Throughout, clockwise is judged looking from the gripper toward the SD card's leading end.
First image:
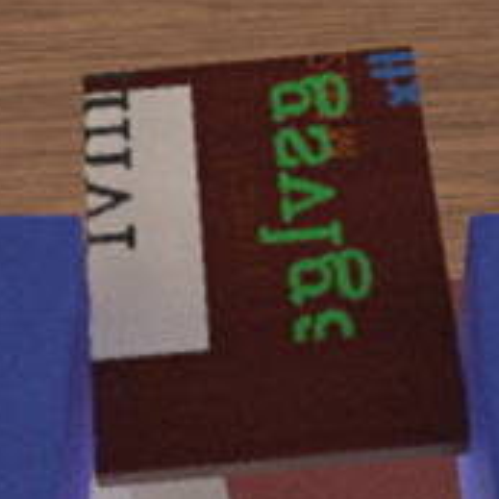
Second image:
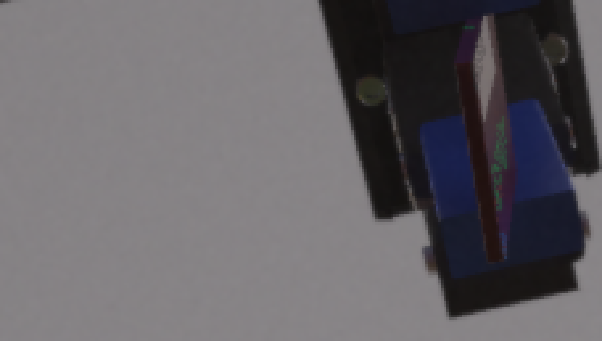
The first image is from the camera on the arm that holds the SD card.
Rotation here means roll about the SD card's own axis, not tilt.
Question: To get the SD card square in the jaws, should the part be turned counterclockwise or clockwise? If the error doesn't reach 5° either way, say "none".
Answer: none
